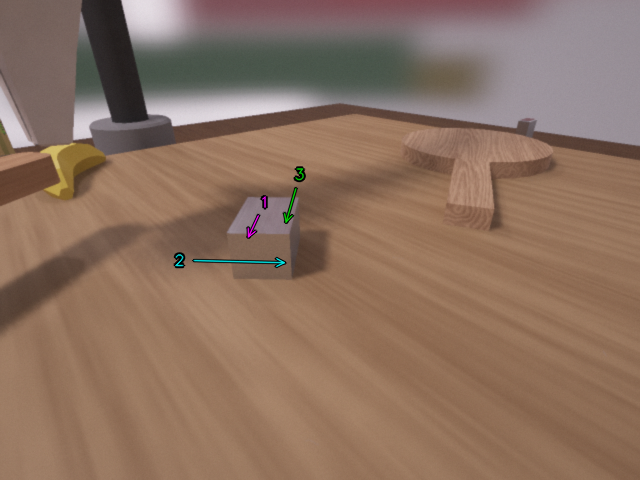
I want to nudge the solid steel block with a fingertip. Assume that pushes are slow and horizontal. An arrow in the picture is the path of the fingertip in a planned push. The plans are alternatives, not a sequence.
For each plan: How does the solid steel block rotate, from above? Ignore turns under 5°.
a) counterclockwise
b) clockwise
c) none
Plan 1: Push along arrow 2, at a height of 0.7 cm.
a
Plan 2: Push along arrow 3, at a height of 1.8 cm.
b
